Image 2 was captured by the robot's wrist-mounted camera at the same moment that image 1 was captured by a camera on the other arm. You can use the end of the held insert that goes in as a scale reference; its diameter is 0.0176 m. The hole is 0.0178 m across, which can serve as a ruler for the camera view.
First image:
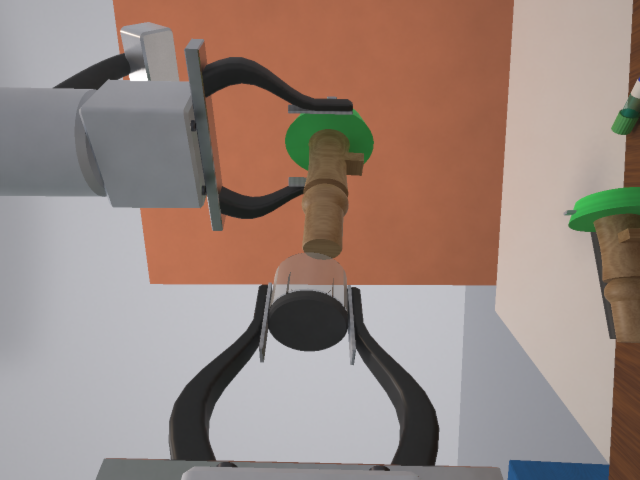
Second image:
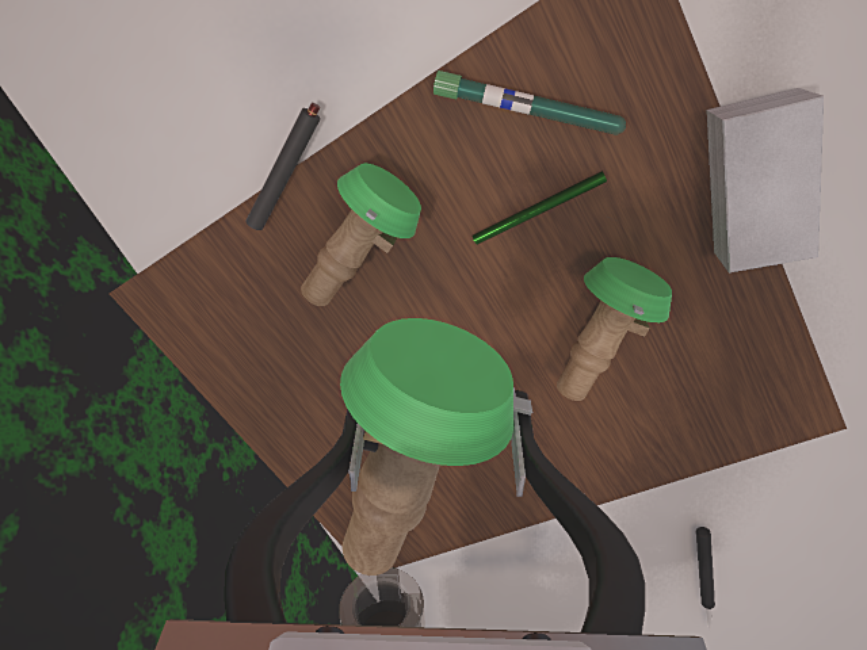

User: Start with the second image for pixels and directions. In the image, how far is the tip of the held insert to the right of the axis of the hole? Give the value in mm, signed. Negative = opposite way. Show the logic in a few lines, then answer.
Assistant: Tip at [369, 551], hole at [381, 604]
Gap along the axis ≈ 22.5 mm
Pushed straight in, it lands at [375, 593]
Its miss has a component of 4.9 px to the left
Scale that way ≈ 3.04 px/mm
Offset = 4.9 / 3.04 = 1.6 mm
Answer: -1.6
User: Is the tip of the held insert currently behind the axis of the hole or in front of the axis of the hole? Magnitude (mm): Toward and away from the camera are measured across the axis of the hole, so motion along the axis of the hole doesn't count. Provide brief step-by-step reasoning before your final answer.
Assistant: The second image: tip at [369, 551], hole at [381, 604]
The first image: tip at [322, 249], hole at [310, 279]
Let g be the gap along the axis, d the offset away from the second image's camera, and s the offset to the right in the second image
s ≈ -1.6 mm
In the second image it looks 15.6 mm out along the axis: 0.53 g + 0.85 d + 0.01 s = 15.6
In the first image it looks 13.4 mm out along the axis: 0.68 g - 0.15 d + 0.72 s = 13.4
Solving: g = 22.4 mm, d = 4.4 mm
Answer: behind, 4.4 mm
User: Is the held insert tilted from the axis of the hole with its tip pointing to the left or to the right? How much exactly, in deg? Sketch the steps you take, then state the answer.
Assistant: Tip at [369, 551]
50 mm back along its center line: [412, 438]
If it were straight, that would be at [352, 434]
The difference has a component of 59.1 px to the right
At about 3.73 px/mm, that's 59.1 / 3.73 = 15.8 mm
Its back end leans asin(15.8 / 50) = 18° that way, so its tip points to the left
Answer: left, 18°
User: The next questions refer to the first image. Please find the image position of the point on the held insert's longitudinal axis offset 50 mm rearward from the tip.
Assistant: [327, 166]
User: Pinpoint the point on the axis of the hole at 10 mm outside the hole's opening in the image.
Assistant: [312, 263]
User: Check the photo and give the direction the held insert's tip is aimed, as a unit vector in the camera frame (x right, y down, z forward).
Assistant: [-0.06, 0.82, -0.56]
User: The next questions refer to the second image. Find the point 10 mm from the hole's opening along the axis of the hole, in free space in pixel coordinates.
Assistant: [379, 586]
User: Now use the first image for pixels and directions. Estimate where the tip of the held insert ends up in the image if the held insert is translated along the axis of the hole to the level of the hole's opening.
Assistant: [320, 285]
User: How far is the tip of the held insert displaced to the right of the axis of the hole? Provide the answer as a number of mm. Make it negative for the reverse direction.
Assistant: +3.9
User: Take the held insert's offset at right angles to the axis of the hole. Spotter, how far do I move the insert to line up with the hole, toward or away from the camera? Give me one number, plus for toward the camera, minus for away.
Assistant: +2.6 mm
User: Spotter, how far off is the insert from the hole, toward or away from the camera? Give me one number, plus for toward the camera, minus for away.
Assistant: -2.6 mm
